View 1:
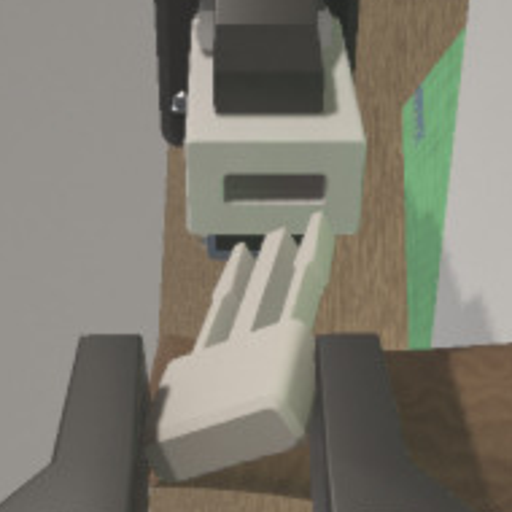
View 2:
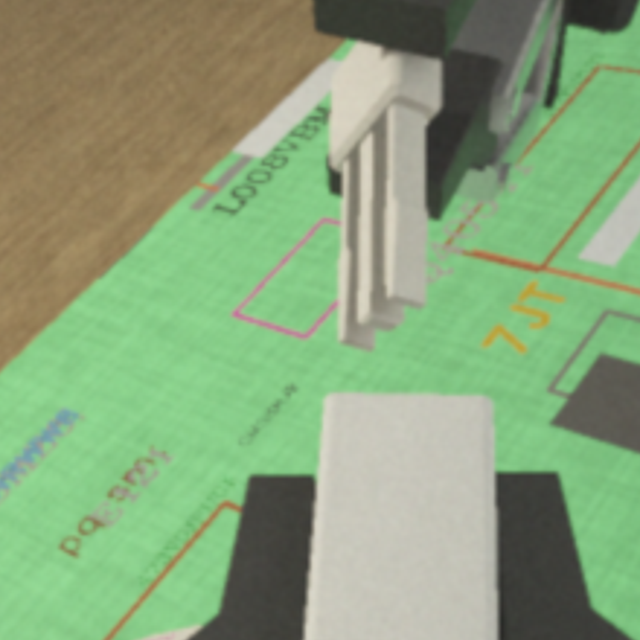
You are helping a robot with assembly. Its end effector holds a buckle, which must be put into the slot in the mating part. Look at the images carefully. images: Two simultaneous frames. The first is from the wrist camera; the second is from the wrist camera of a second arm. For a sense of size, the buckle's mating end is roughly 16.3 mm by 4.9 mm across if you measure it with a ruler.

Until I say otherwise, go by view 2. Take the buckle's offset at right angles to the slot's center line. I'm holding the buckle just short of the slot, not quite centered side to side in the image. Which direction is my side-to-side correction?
Rightward.
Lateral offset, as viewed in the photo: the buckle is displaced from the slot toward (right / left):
Left
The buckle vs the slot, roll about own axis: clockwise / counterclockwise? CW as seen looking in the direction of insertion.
Counterclockwise
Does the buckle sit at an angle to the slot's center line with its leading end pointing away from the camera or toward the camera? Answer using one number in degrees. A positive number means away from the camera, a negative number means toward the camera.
12.4
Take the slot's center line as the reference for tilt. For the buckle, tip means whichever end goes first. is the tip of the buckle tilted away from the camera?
yes
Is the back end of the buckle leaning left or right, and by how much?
Left, 1.8°
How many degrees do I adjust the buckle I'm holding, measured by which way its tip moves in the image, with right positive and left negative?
-1.8°
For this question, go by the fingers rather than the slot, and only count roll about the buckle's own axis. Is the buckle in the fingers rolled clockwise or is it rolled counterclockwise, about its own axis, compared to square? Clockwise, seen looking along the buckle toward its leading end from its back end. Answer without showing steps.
Counterclockwise
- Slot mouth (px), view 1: (274, 189)
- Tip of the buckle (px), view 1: (284, 242)
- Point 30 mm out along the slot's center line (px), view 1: (282, 294)
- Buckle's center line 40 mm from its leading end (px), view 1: (226, 418)
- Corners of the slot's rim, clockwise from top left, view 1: (222, 173), (328, 173), (325, 205), (222, 205)
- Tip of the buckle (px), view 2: (380, 324)
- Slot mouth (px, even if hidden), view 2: (409, 470)
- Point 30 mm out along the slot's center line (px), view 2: (415, 282)
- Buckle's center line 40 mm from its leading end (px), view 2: (383, 72)
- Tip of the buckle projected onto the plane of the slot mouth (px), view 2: (373, 471)
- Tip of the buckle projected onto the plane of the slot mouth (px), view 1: (278, 166)
